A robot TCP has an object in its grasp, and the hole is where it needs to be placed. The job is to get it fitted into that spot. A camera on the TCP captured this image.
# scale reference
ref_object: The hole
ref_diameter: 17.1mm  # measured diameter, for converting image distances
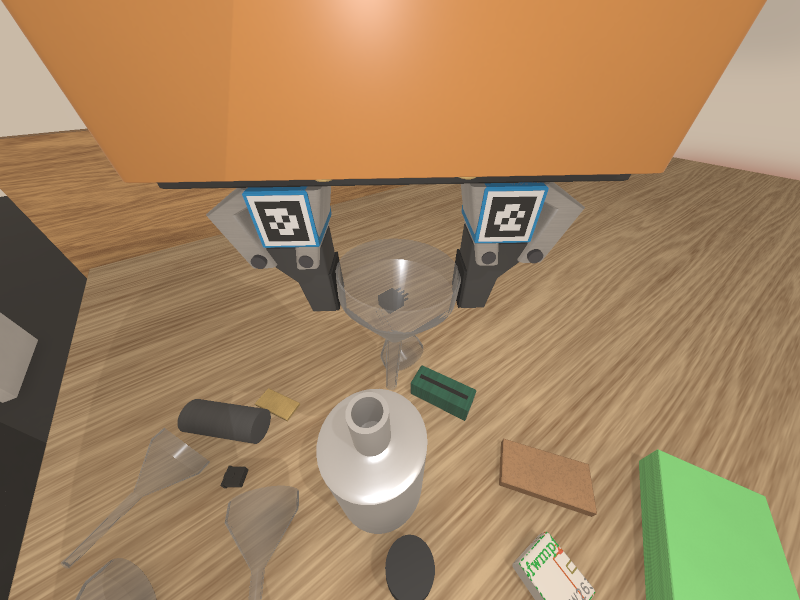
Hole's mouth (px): (367, 411)
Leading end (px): (391, 385)
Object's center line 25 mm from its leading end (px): (393, 358)
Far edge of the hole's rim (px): (366, 397)
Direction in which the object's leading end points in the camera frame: [-0.06, 0.74, 0.67]
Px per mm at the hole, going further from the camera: 1.8
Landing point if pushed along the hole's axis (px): (391, 386)
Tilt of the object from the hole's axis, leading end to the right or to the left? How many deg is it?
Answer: 3.9 degrees left
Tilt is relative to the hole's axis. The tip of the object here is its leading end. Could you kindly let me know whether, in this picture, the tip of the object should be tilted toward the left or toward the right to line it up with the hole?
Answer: The tip should be tilted toward the right.
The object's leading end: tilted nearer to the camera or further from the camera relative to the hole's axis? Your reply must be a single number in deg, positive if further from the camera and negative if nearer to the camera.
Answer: 0.7
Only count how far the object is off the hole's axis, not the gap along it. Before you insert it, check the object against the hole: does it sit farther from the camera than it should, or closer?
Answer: Farther
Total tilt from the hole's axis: 4.0 degrees
